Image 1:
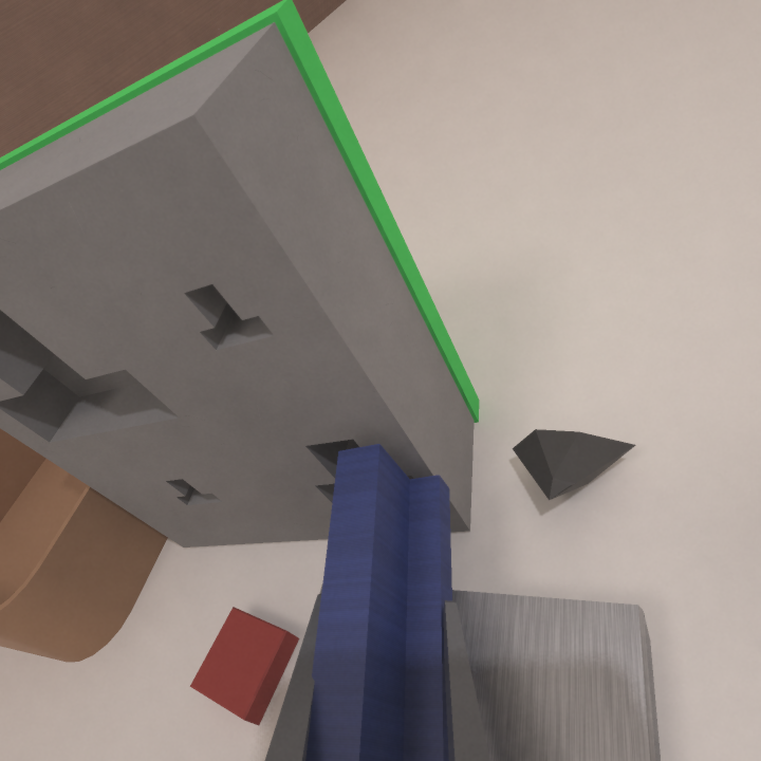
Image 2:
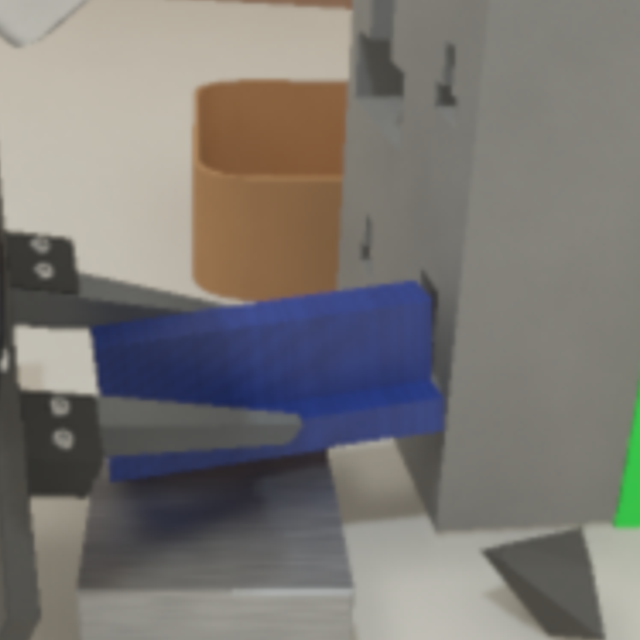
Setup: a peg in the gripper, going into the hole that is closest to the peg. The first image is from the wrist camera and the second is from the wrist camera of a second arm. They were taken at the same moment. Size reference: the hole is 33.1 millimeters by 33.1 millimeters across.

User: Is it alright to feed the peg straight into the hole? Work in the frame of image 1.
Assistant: No. Tilt the peg's rear end 5 degrees left and 2 degrees towards the camera, pivoting on its leading end. Move the peg 7.7 mm left and 9.7 mm away from the camera. Then slide it straight in.
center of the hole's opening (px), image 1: (355, 473)
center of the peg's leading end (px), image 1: (382, 473)
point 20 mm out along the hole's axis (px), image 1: (342, 536)
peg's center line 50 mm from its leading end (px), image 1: (370, 675)
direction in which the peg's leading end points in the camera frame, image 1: [0.06, -0.79, 0.61]
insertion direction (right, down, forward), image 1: [0.14, -0.75, 0.64]
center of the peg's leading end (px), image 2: (423, 346)
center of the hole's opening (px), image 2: (424, 340)
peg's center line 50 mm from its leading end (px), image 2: (216, 376)
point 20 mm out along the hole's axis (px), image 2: (345, 344)
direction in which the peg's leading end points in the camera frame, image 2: [0.98, -0.14, 0.12]
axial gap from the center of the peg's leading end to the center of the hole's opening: 3.8 mm
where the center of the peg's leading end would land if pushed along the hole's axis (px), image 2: (438, 345)
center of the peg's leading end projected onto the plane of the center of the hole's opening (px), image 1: (383, 461)
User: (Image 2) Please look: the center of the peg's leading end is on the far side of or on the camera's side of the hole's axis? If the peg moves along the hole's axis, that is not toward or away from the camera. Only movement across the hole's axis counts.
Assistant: camera's side
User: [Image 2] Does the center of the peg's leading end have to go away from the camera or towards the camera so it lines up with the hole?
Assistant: away
